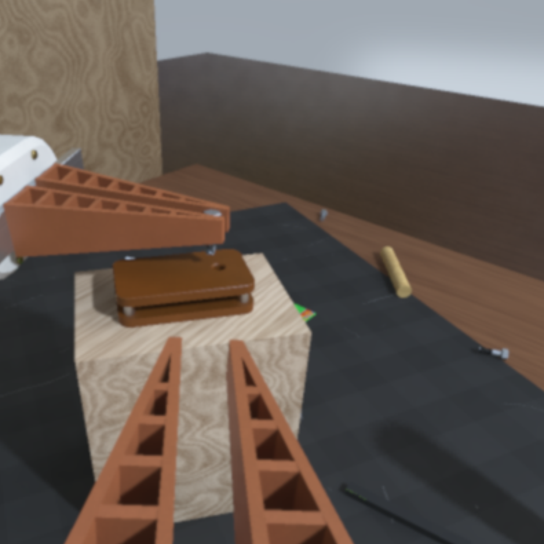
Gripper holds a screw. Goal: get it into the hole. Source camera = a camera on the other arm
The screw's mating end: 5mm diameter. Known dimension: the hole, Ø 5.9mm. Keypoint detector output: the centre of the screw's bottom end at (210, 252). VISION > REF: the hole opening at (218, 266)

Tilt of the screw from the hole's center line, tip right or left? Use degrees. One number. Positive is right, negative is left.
-3
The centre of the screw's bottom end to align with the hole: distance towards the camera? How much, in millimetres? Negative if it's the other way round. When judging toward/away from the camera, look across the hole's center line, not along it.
+0.4
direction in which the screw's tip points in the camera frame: [-0.05, 0.88, 0.48]
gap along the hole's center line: 7.6 mm
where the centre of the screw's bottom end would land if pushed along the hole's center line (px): (210, 266)
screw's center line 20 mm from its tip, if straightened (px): (210, 215)
